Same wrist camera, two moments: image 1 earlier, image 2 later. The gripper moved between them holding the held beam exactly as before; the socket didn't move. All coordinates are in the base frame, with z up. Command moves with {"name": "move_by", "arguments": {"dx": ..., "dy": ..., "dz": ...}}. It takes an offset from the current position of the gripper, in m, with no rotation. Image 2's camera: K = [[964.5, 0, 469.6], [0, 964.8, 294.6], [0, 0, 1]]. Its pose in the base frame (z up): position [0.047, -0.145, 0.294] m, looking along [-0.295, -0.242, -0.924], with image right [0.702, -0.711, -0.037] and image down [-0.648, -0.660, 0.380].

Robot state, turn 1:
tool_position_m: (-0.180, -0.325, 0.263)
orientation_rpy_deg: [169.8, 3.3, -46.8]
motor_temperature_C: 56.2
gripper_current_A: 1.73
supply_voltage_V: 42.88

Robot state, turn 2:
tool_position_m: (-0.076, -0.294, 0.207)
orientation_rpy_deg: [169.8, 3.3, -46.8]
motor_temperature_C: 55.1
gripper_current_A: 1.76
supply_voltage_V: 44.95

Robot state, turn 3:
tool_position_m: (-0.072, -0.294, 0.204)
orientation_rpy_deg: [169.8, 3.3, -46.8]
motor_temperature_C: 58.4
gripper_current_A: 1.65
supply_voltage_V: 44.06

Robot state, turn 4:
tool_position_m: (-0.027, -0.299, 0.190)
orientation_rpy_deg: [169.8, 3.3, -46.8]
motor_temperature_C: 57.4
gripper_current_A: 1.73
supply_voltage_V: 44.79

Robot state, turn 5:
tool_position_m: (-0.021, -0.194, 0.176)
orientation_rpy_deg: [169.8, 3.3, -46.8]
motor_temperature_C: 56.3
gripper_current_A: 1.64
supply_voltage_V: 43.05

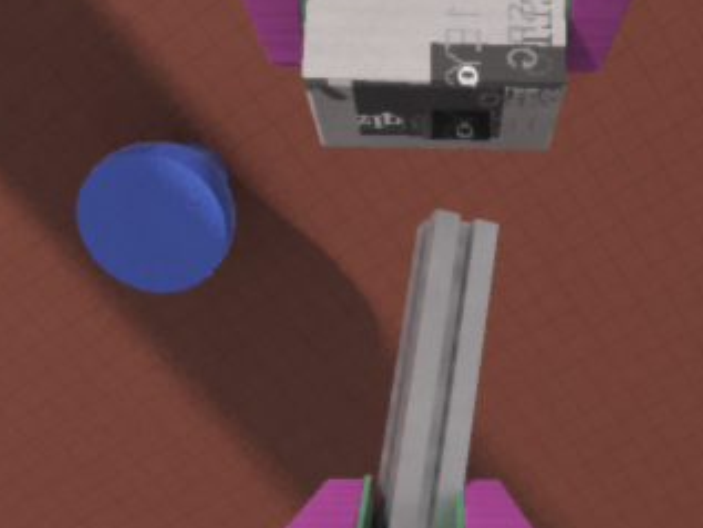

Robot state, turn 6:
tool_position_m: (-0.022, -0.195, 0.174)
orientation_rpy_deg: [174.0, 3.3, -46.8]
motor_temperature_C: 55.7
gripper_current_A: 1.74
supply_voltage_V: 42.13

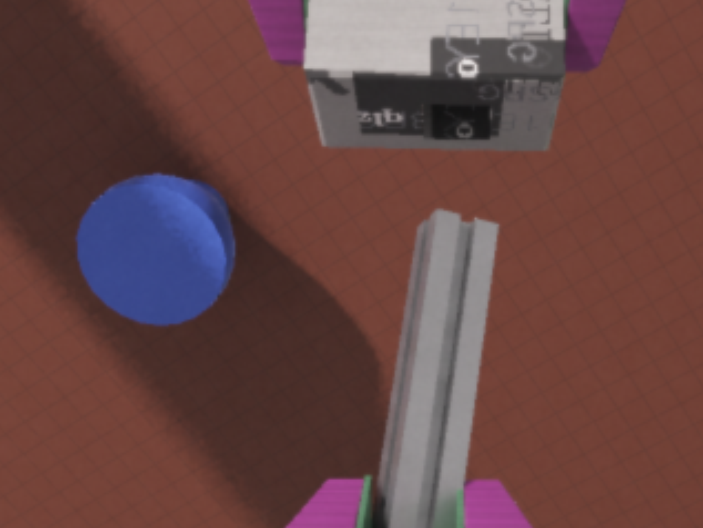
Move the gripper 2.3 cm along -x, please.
{"name": "move_by", "arguments": {"dx": -0.023, "dy": 0.000, "dz": 0.000}}
